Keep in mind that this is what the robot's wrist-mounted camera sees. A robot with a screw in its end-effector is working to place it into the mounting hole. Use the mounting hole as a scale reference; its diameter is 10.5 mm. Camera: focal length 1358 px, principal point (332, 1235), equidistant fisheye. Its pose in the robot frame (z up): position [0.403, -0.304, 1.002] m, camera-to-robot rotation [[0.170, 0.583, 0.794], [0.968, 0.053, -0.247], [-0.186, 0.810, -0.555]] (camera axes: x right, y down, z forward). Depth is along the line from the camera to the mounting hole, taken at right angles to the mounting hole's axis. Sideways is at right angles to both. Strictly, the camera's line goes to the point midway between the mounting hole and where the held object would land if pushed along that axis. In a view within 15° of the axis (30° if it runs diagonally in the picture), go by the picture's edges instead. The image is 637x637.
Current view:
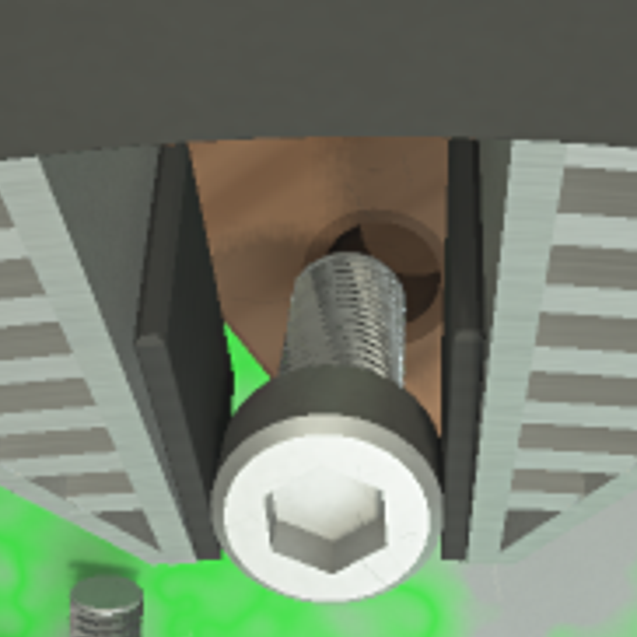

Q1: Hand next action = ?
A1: Tilt the screw's back end 10° to the left, pivoting on its tip. Shift the screw 1.2 mm to the right and 2.8 mm toward the viewer. Then push it straight in.
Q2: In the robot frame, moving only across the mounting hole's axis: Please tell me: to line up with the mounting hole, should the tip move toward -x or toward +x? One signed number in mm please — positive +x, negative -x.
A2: -1.3
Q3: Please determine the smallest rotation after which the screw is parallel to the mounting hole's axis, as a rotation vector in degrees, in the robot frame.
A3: [7, -8, 0]
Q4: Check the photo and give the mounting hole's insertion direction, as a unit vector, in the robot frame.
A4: [0.00, 0.00, -1.00]
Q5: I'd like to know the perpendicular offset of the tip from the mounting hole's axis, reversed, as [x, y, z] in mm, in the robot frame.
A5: [-1.3, 2.7, 0.0]
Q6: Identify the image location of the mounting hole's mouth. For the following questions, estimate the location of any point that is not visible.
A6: (378, 279)
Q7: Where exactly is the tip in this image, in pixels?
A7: (349, 298)
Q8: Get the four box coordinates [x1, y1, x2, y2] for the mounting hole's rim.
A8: [319, 225, 438, 331]
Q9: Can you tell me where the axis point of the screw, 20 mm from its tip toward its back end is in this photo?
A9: (339, 393)
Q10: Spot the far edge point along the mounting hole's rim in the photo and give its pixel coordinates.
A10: (348, 323)
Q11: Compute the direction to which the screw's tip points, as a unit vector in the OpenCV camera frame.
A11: [0.05, -0.88, 0.47]
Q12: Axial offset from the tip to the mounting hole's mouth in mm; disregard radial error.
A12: 1.0 mm
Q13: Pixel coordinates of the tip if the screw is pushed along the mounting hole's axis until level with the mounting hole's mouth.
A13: (350, 295)
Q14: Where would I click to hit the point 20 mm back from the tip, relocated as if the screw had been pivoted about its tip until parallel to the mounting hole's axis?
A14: (302, 365)
